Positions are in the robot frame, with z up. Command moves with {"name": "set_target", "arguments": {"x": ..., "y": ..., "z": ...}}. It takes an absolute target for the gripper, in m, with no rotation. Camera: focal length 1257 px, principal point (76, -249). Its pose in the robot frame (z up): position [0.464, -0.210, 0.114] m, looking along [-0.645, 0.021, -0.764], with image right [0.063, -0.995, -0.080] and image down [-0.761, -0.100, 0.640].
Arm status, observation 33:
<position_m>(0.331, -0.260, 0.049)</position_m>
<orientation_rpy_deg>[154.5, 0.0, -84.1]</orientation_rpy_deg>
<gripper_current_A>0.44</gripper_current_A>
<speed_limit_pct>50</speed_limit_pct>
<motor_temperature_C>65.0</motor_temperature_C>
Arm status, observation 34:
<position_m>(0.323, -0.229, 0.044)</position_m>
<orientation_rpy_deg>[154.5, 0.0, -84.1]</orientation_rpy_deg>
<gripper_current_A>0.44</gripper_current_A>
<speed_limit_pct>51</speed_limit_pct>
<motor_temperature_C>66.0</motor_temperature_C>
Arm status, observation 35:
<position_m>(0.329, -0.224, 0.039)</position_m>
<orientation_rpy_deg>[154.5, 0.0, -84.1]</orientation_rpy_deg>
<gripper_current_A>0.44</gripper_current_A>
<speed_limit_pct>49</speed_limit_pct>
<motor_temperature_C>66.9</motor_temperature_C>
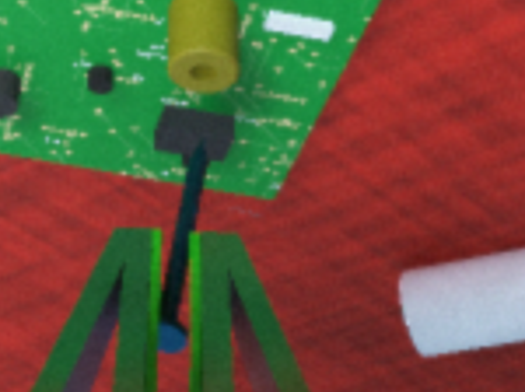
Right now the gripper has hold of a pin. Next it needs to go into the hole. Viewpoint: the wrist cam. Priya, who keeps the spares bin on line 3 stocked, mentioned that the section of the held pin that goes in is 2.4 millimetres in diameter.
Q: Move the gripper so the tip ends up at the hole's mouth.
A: {"name": "set_target", "arguments": {"x": 0.328, "y": -0.224, "z": 0.028}}
